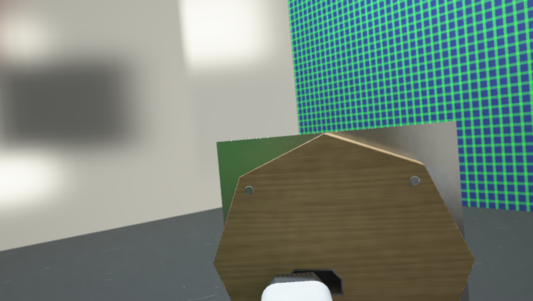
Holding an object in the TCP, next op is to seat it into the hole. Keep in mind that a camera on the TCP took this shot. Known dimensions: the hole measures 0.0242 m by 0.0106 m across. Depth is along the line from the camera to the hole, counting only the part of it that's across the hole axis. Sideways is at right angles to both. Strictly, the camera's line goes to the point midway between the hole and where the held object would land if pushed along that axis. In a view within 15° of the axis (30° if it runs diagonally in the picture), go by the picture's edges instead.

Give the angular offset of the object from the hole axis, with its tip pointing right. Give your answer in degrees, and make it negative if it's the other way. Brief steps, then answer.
Tip at (295, 284)
10 mm back along its center line: (295, 293)
If it were straight, that would be at (291, 293)
The difference has a component of 4.5 px right
At about 2.41 px/mm, that's 4.5 / 2.41 = 1.9 mm
Its back end leans asin(1.9 / 10) = 11° that way, so its tip points left
Answer: -11
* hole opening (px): (314, 282)
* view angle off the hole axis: 21°
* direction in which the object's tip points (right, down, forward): [0.04, -0.06, 1.00]
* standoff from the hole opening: 5.4 mm
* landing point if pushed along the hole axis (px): (297, 280)
